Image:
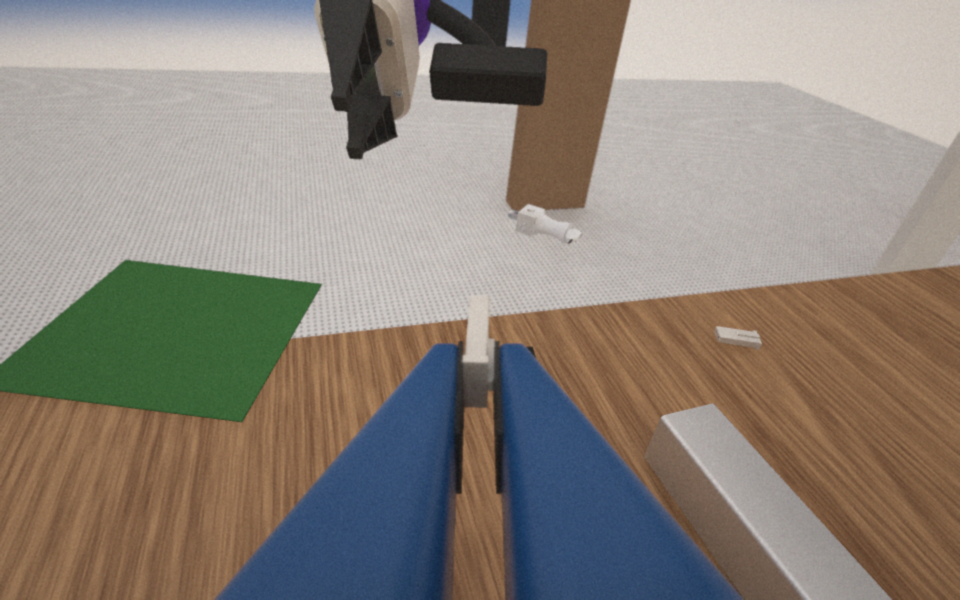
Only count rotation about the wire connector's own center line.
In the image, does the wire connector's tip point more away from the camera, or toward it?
away
